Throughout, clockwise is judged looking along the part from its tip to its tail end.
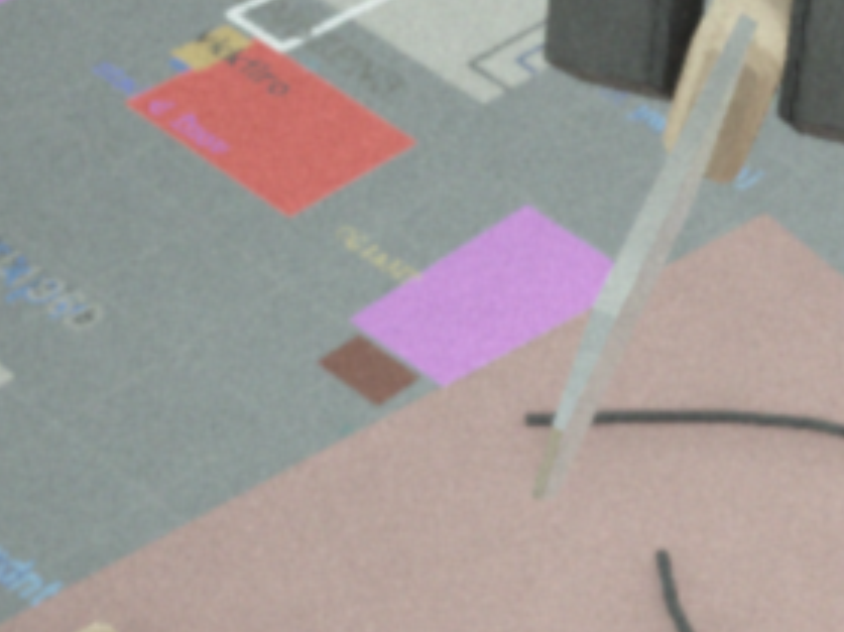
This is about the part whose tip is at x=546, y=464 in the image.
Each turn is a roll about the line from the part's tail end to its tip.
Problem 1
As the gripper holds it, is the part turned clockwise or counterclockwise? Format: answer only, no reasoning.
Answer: clockwise

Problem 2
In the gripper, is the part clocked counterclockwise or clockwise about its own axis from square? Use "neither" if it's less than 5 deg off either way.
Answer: clockwise
